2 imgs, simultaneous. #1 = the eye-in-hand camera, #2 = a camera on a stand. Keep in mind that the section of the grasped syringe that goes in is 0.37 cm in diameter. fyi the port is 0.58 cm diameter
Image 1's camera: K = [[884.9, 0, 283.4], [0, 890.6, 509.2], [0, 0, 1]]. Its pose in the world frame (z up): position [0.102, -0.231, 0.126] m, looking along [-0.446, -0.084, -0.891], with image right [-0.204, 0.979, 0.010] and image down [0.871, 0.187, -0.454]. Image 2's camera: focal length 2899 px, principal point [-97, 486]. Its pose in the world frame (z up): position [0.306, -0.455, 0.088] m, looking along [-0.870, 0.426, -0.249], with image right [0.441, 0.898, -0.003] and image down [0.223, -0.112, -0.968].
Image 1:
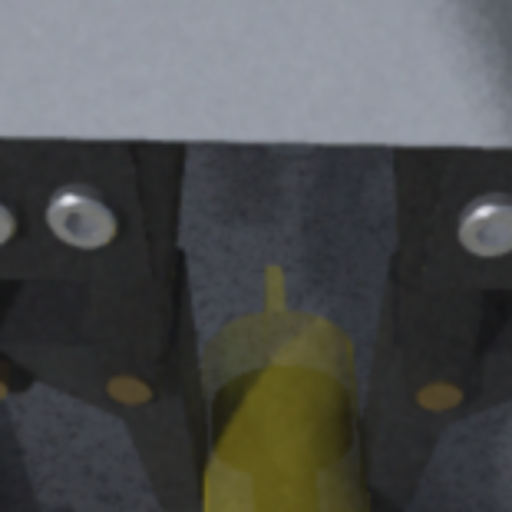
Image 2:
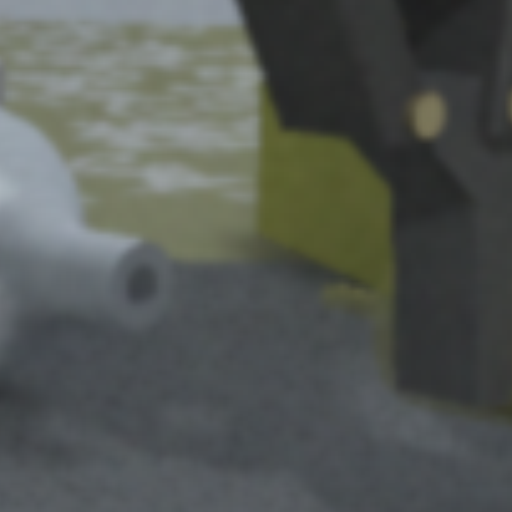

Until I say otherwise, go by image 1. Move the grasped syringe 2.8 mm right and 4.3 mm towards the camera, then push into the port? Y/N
No. That move goes the wrong way. Swing the grasped syringe's back end 2.5 degrees left, pivoting on its tip. Shift the grasped syringe 2.8 mm right and 4.3 mm away from the camera. Then guide it straight in.
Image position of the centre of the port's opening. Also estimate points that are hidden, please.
[289, 127]
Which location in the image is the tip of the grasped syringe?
[273, 272]
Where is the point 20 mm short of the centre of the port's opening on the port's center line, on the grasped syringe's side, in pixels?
[290, 210]
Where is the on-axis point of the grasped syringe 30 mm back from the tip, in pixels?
[282, 439]
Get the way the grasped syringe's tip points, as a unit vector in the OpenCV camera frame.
[-0.05, -0.89, 0.45]
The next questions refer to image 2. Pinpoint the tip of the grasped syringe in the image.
[328, 296]
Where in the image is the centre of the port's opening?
[142, 285]
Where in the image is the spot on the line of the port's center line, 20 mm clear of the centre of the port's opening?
[246, 307]
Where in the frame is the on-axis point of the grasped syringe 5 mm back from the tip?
[359, 302]
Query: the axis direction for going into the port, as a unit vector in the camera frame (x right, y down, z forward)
[-0.62, -0.19, 0.76]
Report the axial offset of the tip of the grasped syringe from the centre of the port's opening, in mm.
37.1 mm
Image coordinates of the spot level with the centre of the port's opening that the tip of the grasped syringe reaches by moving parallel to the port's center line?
[127, 257]
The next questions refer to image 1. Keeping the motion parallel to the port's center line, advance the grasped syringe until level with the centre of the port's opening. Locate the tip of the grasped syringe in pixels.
[273, 106]
